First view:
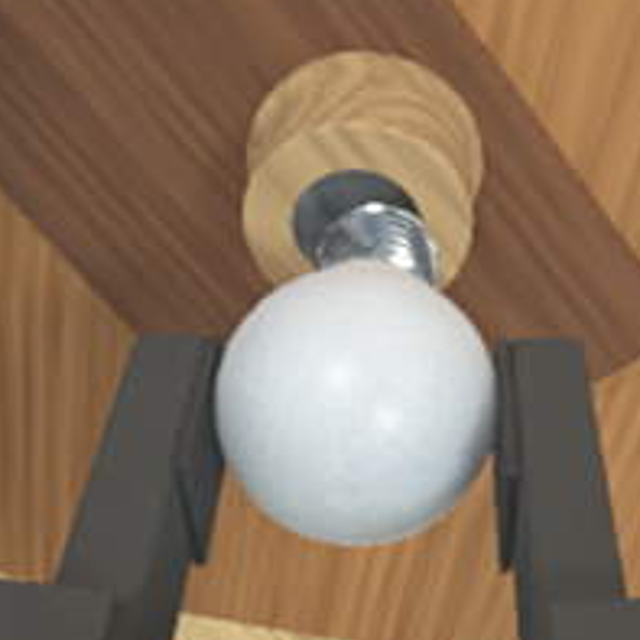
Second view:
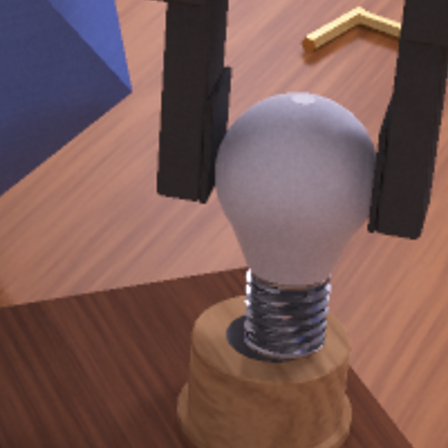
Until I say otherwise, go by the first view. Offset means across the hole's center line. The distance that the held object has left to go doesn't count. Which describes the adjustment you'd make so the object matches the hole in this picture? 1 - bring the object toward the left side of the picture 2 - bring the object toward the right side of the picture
1
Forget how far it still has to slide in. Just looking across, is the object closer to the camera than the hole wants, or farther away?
farther away
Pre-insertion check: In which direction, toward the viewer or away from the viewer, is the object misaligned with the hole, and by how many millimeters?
Away from the viewer, 3.2 mm
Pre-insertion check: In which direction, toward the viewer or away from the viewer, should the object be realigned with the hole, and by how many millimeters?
Toward the viewer, 3.2 mm
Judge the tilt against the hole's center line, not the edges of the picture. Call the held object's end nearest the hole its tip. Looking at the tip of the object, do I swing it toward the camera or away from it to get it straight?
Toward
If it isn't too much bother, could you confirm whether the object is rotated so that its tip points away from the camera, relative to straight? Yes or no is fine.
Yes
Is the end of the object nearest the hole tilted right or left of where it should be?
right
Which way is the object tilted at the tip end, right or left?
Right
